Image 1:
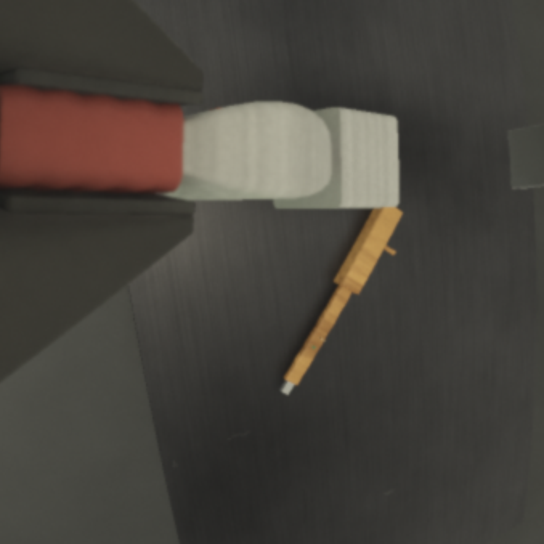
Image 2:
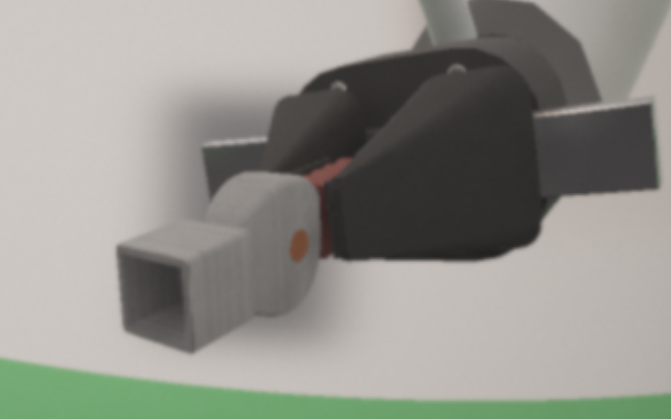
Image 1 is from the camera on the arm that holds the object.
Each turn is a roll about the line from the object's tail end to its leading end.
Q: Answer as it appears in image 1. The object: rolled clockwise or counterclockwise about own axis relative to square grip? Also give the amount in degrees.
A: counterclockwise, 6.4°
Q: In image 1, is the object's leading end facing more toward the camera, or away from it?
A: away
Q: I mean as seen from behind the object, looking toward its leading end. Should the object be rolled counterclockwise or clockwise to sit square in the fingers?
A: clockwise
